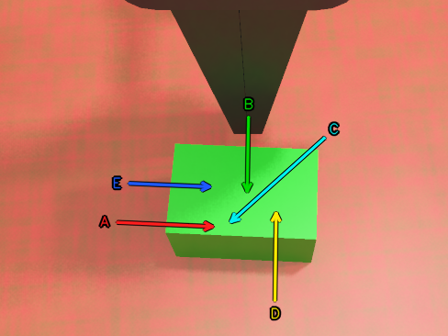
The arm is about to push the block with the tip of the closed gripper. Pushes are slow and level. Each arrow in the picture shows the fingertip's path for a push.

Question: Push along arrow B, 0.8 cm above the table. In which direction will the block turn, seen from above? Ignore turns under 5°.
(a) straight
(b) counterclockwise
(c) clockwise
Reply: a
